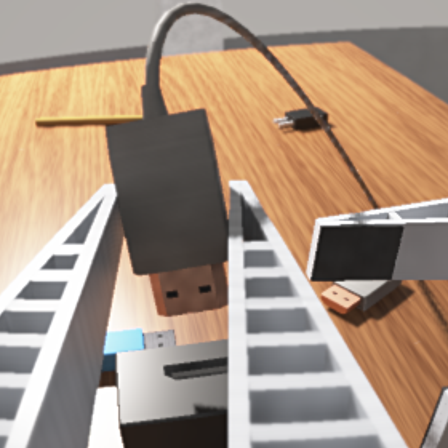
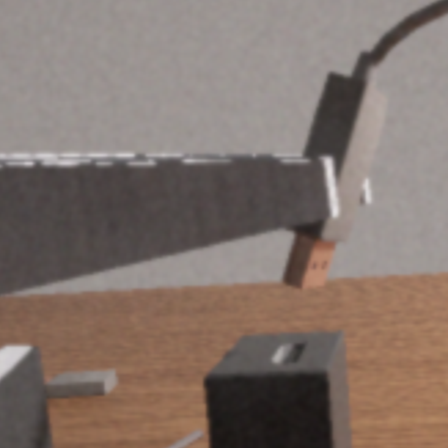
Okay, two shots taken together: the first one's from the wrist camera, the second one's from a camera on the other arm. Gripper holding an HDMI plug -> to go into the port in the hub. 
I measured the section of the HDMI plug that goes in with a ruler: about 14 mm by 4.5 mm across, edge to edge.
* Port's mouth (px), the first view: (200, 368)
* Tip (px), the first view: (194, 309)
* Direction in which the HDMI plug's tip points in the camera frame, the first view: [0.18, 0.97, 0.13]
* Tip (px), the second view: (301, 284)
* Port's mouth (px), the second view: (289, 353)
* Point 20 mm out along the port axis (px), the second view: (281, 243)
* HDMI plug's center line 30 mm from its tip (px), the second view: (349, 122)
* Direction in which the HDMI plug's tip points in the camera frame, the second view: [-0.29, 0.96, 0.05]
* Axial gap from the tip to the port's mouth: 12 mm
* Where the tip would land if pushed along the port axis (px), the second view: (306, 352)
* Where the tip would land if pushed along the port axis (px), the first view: (198, 358)

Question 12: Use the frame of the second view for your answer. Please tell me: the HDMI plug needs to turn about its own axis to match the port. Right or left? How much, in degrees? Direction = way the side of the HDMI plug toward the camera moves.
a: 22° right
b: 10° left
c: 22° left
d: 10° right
d

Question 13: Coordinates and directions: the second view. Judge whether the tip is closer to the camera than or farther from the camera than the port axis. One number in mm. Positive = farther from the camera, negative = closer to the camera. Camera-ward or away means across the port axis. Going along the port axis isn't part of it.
-1

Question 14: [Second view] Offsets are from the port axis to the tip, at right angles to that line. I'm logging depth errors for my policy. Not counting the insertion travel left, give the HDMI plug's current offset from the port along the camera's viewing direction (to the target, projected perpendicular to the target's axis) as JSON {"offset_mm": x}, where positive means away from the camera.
{"offset_mm": -1}

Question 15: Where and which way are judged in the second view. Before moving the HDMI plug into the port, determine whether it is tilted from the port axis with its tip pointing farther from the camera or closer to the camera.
Closer

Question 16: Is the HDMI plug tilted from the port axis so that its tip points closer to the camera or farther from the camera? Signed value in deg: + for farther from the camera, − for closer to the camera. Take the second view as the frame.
-2

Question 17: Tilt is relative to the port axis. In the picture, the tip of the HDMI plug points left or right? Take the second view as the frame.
left

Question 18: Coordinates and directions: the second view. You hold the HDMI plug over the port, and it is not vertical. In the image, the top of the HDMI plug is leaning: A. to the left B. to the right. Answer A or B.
B

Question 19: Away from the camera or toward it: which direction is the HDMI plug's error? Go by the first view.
Away from the camera.
